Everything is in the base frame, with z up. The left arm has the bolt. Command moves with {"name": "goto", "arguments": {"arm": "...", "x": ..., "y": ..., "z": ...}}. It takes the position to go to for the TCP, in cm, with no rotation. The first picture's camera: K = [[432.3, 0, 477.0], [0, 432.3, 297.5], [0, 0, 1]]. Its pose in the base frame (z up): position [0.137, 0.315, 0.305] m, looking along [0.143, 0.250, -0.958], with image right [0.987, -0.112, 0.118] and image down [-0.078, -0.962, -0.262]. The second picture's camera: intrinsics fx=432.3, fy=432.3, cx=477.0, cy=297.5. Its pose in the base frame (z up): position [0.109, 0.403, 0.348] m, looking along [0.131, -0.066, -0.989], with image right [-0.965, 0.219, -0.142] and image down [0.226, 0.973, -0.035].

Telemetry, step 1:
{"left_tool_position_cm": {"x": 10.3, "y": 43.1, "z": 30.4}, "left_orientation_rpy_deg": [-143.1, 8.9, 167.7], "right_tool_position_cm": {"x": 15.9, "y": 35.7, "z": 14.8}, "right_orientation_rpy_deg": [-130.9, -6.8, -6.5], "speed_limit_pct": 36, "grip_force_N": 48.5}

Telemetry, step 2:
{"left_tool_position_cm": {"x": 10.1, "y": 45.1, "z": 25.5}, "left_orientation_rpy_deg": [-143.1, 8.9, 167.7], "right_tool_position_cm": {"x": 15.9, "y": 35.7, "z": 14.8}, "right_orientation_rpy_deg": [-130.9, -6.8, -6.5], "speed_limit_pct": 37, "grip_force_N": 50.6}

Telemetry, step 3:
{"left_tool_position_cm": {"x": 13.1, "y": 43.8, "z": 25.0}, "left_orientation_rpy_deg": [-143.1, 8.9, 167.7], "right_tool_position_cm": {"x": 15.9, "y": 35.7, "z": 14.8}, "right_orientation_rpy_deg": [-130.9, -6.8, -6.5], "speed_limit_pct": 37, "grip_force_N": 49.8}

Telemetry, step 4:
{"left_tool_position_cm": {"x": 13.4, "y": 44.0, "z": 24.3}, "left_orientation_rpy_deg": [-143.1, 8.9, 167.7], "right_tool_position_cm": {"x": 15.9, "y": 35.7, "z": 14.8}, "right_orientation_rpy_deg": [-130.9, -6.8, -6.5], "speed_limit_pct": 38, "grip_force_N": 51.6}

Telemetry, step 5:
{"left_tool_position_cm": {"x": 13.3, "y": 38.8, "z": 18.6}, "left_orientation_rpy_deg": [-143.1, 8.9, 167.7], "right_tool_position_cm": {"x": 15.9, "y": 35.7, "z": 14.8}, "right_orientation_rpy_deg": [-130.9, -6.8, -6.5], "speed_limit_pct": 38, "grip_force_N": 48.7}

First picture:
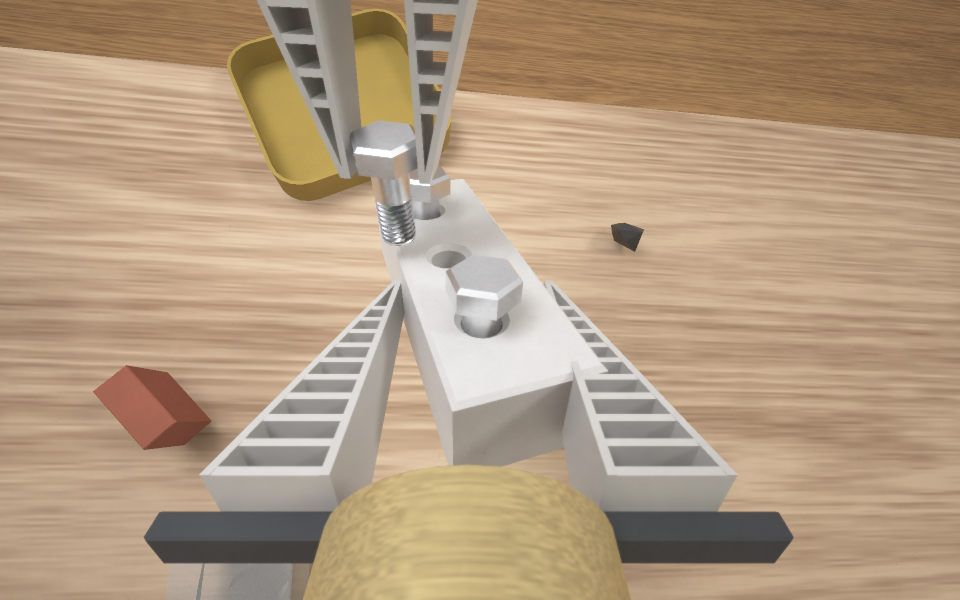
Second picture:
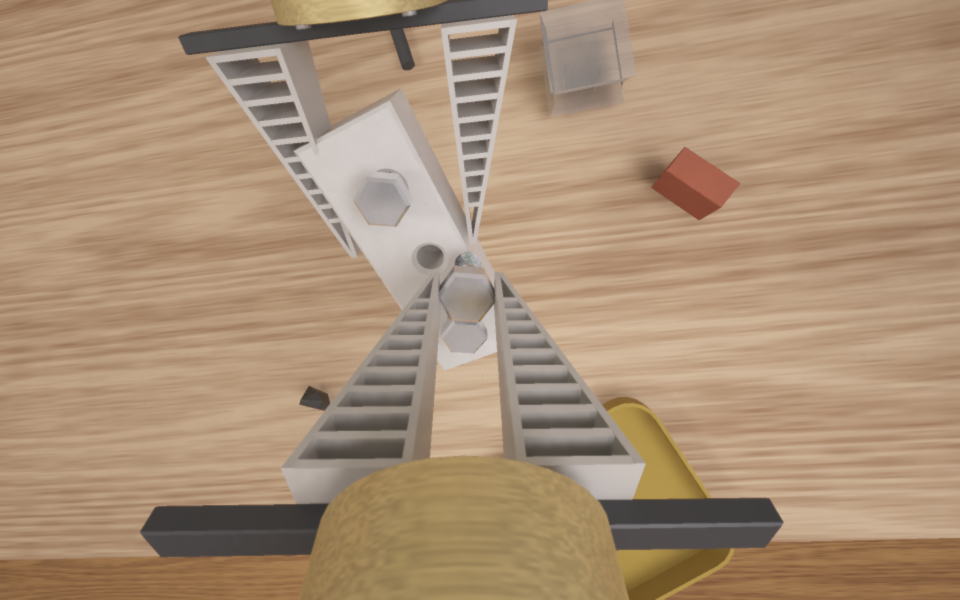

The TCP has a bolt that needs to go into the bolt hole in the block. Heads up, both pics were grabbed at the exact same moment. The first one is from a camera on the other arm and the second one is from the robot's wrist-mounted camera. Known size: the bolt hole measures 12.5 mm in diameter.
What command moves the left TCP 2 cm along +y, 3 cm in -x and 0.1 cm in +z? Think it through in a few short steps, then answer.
Now at {"x": 13.3, "y": 38.8, "z": 18.6}
Move by {"x": -3.0, "y": 2.0, "z": 0.1}
x: 13.3 - 3.0 = 10.3
y: 38.8 + 2.0 = 40.8
z: 18.6 + 0.1 = 18.7
Answer: {"name": "goto", "arguments": {"arm": "left", "x": 10.3, "y": 40.8, "z": 18.7}}
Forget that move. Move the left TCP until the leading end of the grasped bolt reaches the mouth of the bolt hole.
{"name": "goto", "arguments": {"arm": "left", "x": 15.0, "y": 38.1, "z": 18.2}}
